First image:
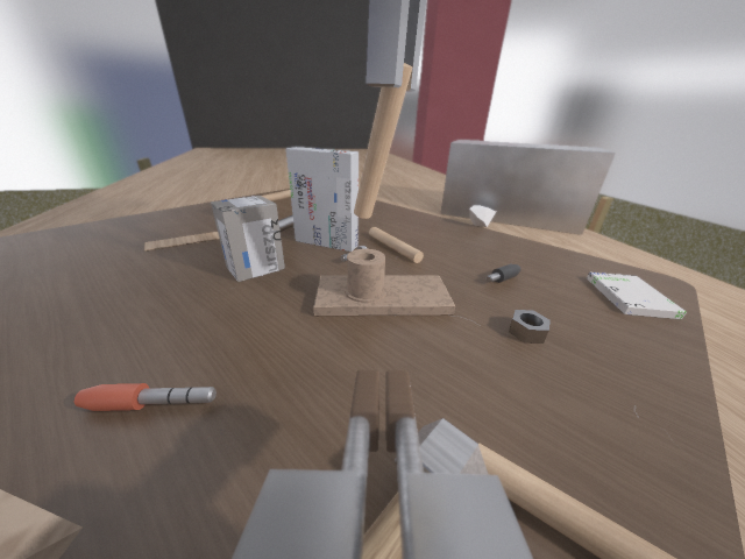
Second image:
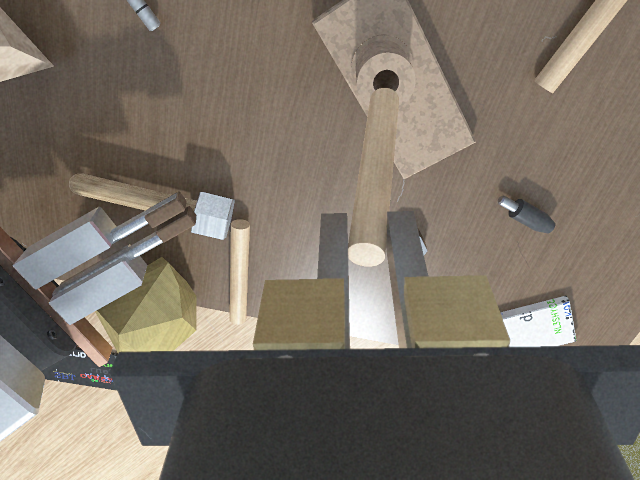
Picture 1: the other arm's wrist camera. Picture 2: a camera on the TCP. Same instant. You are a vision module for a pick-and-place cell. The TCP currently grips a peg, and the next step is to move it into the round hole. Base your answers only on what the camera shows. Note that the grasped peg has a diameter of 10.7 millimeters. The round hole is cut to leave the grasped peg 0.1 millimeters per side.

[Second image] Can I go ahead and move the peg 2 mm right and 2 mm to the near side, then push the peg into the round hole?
Not yet. That move goes the wrong way. Swing the peg's tail end 11.9 degrees right and 14.9 degrees to the near side, pivoting on its leading end. Shift the peg 2 mm right and 2 mm to the far side. Then guide it straight in.
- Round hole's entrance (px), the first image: (366, 256)
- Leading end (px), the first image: (362, 213)
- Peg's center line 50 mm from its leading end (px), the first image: (385, 122)
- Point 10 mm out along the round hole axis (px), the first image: (366, 241)
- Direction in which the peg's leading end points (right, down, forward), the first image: [-0.24, 0.69, 0.68]
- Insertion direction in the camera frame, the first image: [-0.03, 0.87, 0.49]
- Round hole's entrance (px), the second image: (386, 83)
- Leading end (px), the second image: (384, 100)
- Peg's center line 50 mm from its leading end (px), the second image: (372, 196)
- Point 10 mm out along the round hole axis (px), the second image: (388, 90)
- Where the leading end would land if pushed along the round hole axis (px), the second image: (379, 79)
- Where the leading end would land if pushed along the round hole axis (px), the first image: (362, 257)
